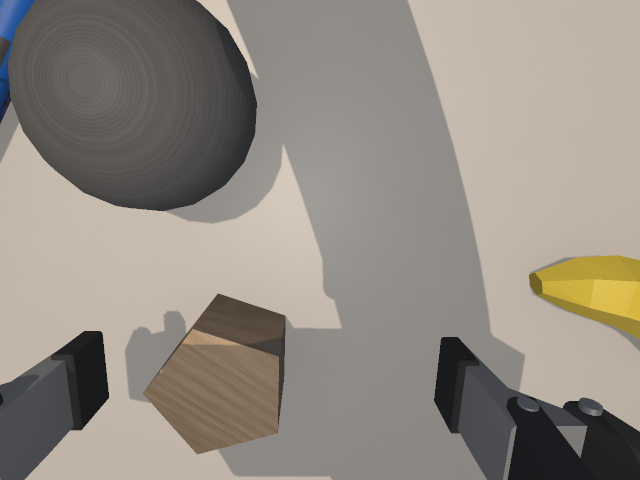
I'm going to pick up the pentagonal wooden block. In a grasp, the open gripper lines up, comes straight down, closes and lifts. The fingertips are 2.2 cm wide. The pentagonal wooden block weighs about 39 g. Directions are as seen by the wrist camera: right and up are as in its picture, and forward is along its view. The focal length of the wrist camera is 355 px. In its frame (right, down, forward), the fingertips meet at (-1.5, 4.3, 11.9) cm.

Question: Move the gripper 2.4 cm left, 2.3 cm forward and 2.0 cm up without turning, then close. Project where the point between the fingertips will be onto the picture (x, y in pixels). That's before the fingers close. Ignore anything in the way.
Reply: (221, 296)

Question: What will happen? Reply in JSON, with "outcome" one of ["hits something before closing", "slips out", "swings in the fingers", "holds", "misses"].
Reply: {"outcome": "slips out"}
